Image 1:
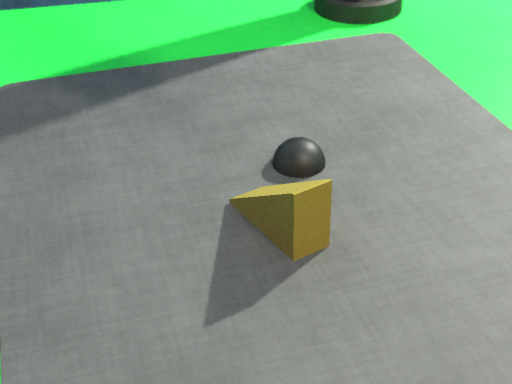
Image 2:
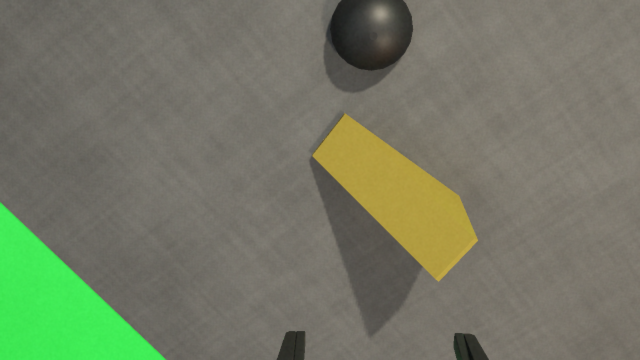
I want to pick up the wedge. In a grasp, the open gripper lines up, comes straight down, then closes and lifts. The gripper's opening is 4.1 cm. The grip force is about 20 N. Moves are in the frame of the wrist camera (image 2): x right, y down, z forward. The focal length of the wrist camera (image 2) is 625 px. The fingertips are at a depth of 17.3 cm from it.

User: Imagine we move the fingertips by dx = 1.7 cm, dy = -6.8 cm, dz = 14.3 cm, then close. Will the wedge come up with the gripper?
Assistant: No

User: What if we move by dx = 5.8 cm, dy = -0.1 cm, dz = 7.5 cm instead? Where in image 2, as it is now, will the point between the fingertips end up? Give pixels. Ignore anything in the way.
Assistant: (508, 289)

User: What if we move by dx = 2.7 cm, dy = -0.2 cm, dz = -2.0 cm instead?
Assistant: (496, 352)
